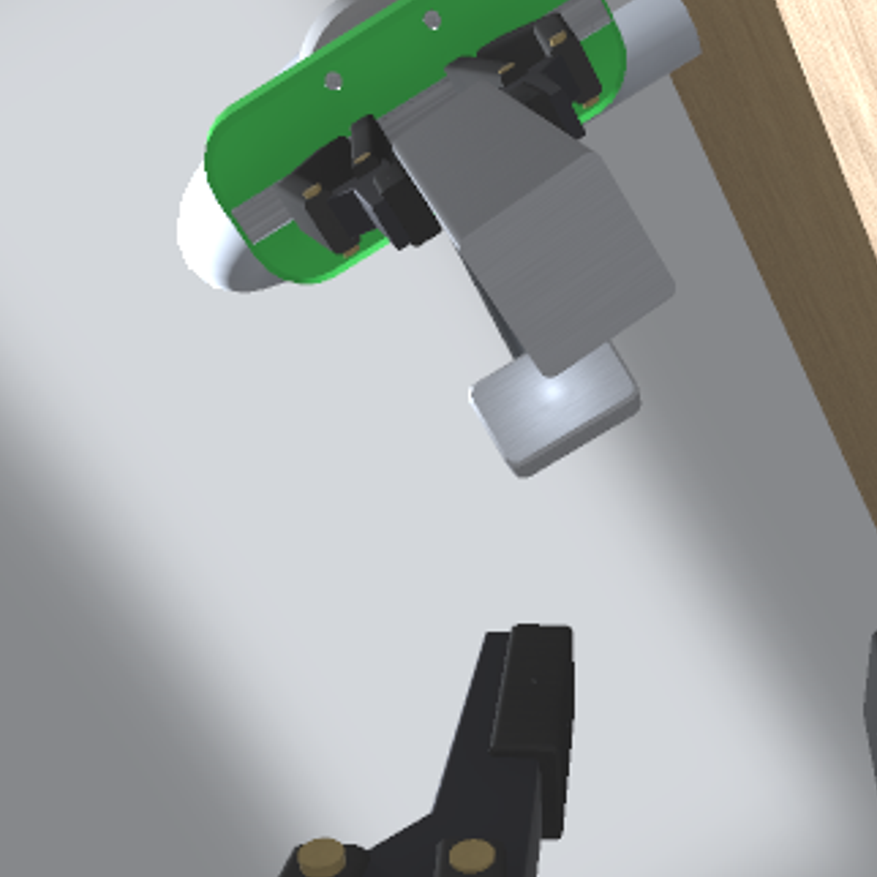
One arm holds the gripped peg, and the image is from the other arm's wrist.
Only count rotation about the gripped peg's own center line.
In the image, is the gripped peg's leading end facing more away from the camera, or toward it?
toward

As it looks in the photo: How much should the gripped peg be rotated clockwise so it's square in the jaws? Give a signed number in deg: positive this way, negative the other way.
3
